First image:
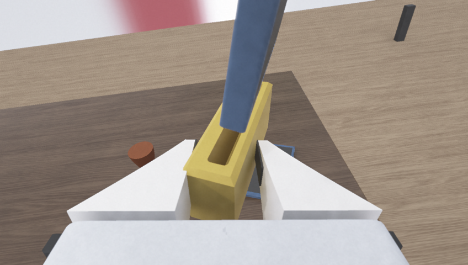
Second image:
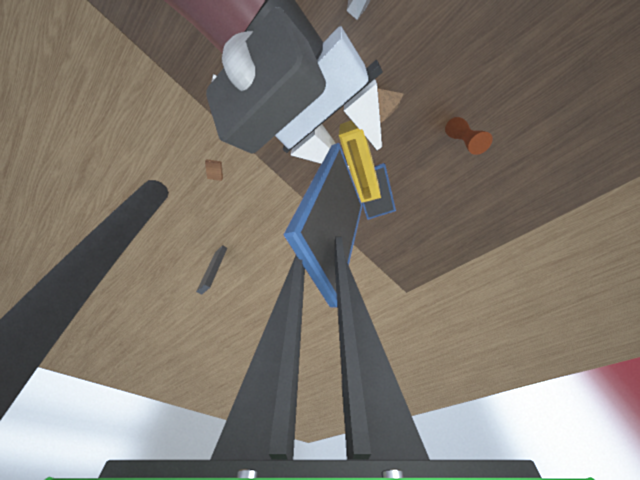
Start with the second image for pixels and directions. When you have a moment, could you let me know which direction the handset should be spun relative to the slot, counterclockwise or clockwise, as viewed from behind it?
Clockwise
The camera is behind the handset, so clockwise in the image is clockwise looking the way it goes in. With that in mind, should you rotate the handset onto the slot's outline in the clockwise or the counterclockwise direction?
Rotate it in the clockwise direction.
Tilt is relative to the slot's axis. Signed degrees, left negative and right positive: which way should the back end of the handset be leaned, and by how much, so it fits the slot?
+9.3°
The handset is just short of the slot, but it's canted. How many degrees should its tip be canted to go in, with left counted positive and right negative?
+9.3°
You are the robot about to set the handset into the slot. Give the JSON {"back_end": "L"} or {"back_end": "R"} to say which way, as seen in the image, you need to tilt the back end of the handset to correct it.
{"back_end": "R"}
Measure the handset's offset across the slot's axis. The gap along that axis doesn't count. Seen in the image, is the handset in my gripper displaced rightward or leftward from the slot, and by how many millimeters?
Leftward, 10.8 mm
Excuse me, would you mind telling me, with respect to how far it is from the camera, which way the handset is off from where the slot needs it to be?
Too near the camera
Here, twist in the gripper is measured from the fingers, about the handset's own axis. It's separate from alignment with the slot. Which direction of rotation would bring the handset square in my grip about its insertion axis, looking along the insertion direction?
Clockwise
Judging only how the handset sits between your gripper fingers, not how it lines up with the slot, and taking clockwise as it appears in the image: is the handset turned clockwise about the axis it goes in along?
No
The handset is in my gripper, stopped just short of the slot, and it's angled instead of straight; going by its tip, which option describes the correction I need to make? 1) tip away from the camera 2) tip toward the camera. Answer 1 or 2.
1
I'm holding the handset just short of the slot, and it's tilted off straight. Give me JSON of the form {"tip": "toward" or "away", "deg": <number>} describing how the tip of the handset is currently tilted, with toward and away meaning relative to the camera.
{"tip": "toward", "deg": 2.0}
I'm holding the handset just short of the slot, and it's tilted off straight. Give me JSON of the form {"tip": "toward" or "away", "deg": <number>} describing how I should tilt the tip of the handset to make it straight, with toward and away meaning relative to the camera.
{"tip": "away", "deg": 2.0}
